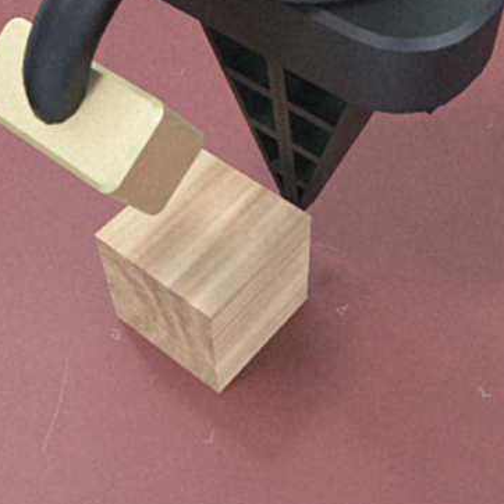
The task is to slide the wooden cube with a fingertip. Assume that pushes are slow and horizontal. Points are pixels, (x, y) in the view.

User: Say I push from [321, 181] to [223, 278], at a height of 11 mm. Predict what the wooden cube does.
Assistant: It slides along with almost no turn.
